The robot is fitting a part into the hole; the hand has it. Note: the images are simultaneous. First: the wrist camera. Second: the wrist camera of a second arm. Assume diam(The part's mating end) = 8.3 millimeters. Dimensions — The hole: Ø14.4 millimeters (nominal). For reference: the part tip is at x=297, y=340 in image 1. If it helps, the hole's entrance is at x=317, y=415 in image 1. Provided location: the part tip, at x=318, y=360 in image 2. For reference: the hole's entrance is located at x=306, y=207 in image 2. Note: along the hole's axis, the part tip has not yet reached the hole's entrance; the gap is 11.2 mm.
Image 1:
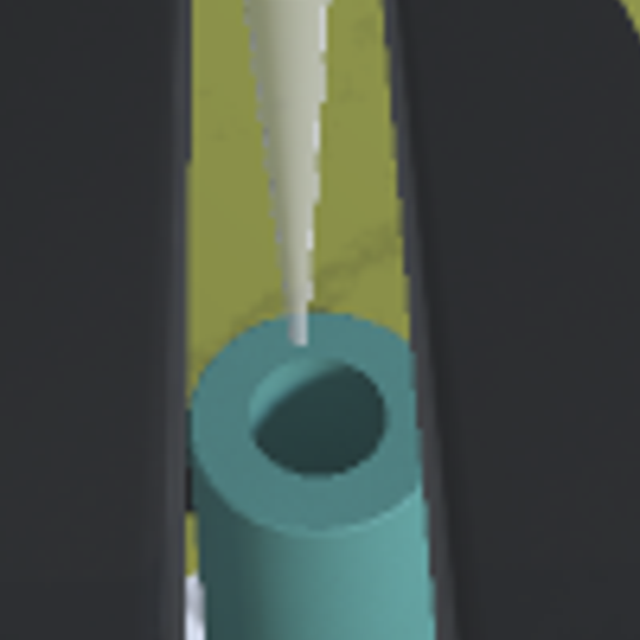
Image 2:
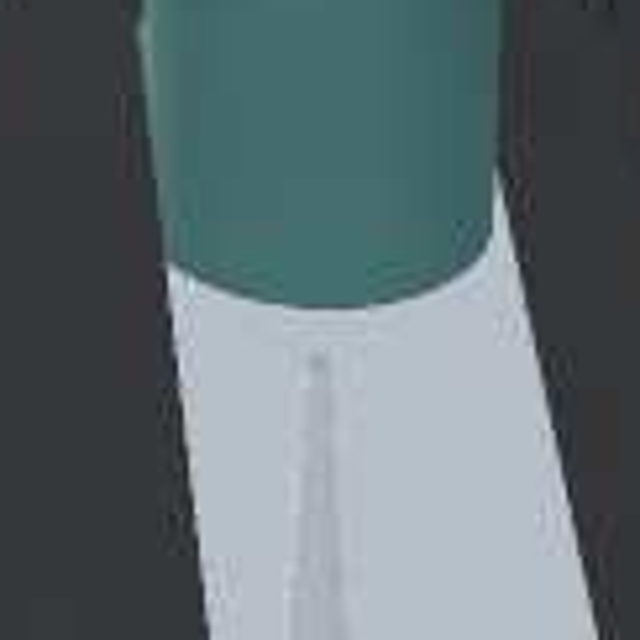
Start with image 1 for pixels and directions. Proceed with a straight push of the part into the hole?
Yes. It's lined up and straight, so push it straight in.
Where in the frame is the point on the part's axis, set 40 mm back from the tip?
x=288, y=55
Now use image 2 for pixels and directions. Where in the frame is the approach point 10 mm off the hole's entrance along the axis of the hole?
x=303, y=331
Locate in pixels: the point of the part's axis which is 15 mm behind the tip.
x=315, y=544
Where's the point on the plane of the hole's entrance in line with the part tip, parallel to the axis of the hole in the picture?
x=321, y=219
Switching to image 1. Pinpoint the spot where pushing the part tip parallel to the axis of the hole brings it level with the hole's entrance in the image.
x=300, y=409
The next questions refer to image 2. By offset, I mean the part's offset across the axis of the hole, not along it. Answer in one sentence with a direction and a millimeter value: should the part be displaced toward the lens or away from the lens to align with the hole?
It should be displaced 2 mm away from the lens.
